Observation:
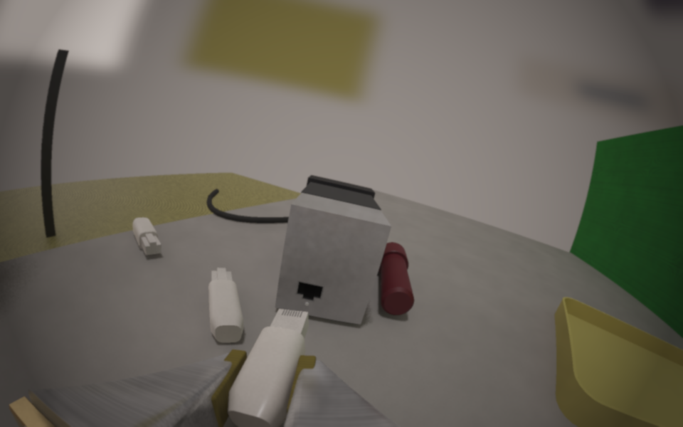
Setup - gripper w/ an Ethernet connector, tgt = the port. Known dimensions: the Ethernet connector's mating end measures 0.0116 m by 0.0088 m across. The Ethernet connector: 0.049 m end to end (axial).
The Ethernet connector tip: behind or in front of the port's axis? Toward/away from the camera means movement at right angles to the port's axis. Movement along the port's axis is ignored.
In front
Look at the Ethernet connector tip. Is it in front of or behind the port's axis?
In front
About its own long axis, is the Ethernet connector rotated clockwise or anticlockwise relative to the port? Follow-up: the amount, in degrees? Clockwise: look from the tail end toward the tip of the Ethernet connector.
12° anticlockwise
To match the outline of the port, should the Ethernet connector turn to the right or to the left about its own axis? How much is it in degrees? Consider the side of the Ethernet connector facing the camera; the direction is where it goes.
12° right
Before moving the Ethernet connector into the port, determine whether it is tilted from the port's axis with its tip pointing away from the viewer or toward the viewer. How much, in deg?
2° toward
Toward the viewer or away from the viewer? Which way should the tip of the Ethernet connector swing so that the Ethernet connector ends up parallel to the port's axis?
Away
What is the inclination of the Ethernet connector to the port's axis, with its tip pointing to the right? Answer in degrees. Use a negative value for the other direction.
+5
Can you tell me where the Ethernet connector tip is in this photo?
(294, 316)
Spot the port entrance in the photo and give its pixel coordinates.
(309, 290)
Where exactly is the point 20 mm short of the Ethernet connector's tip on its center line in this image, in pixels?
(279, 351)
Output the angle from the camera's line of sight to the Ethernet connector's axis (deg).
41
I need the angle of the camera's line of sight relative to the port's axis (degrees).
32
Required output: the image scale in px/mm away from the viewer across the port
1.7
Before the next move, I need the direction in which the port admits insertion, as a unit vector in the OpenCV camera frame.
[-0.01, -0.24, 0.97]
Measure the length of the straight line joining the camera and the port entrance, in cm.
13.1 cm
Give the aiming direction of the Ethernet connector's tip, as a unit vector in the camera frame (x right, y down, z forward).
[0.09, -0.25, 0.96]
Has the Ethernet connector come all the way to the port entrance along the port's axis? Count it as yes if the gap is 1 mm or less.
No
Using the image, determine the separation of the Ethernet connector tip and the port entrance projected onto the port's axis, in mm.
30.4
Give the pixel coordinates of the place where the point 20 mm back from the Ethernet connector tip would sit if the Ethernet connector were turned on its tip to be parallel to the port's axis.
(285, 351)
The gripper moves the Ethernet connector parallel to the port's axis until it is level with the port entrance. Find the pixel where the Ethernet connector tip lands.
(303, 280)
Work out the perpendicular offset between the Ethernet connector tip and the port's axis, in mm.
6.2
